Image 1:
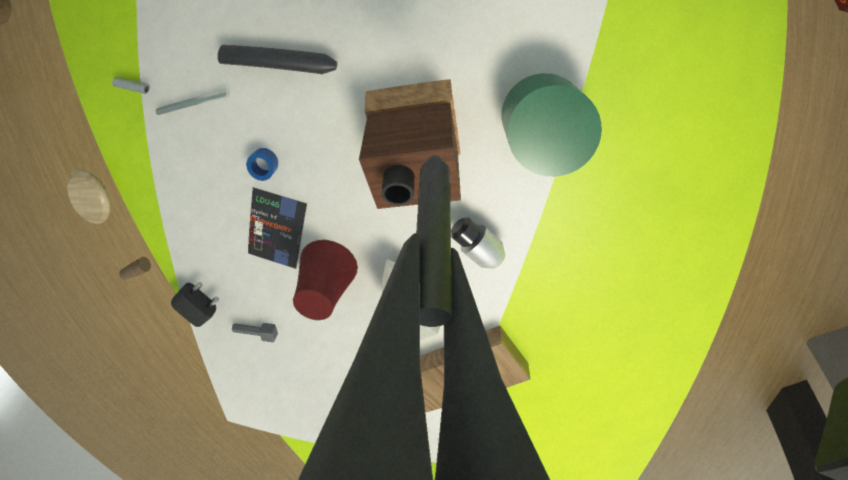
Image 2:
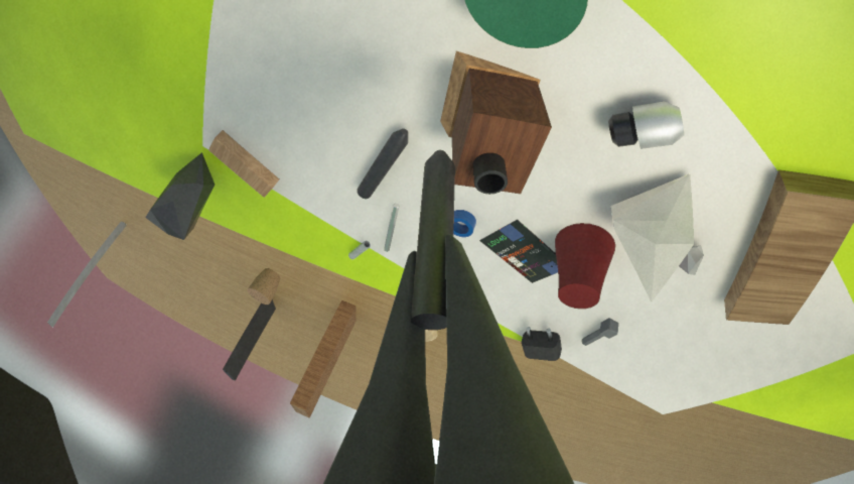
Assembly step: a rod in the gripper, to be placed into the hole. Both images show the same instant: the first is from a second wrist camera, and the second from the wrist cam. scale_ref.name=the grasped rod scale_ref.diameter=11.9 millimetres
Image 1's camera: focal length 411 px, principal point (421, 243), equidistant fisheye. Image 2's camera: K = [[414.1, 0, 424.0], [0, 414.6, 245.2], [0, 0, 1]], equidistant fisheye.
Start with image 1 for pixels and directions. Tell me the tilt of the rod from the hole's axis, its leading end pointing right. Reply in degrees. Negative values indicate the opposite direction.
1
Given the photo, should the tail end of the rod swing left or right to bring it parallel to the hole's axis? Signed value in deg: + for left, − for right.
-1
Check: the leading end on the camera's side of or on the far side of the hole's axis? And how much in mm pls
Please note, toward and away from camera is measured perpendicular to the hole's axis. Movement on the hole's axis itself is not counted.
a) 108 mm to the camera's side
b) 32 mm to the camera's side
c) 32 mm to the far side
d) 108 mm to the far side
b
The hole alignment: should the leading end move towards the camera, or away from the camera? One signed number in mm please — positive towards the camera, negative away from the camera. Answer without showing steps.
-32
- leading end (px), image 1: (435, 160)
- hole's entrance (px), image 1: (397, 194)
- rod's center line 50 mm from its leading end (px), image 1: (432, 259)
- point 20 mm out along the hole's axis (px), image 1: (395, 226)
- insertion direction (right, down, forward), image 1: [0.02, -0.79, 0.61]
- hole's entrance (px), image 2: (491, 183)
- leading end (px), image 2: (440, 154)
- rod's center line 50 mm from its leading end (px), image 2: (434, 260)
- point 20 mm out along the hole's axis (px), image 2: (494, 216)
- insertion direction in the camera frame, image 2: [0.03, -0.81, 0.58]
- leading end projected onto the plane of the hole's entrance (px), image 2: (440, 137)
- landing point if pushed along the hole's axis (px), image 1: (435, 144)
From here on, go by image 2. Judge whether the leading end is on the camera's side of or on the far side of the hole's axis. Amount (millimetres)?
camera's side, 29 mm
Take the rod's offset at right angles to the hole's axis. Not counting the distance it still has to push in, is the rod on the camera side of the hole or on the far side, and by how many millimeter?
On the camera side, 29 mm.
